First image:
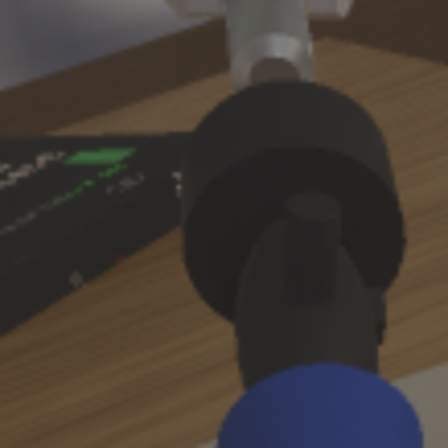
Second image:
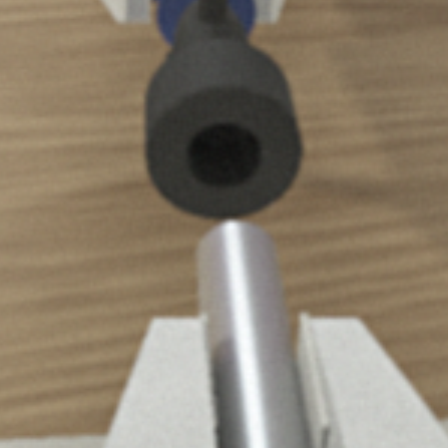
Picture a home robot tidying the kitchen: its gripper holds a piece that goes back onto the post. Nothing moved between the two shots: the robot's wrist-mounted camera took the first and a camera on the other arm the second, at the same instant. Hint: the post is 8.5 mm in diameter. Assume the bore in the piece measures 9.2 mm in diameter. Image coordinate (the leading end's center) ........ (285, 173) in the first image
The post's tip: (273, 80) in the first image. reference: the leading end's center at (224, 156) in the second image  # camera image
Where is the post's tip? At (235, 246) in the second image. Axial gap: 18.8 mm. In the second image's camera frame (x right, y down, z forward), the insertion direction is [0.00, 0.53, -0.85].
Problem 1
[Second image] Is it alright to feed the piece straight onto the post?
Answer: Yes. It's lined up and straight, so push it straight on.
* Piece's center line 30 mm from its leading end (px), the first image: (309, 365)
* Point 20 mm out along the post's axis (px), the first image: (286, 179)
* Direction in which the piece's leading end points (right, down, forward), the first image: [-0.03, -0.57, 0.82]
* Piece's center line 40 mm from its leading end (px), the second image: (206, 14)
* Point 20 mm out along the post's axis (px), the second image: (223, 150)
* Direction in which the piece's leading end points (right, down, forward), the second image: [0.00, 0.54, -0.84]
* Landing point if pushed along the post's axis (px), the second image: (235, 246)
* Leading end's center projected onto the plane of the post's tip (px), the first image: (273, 80)
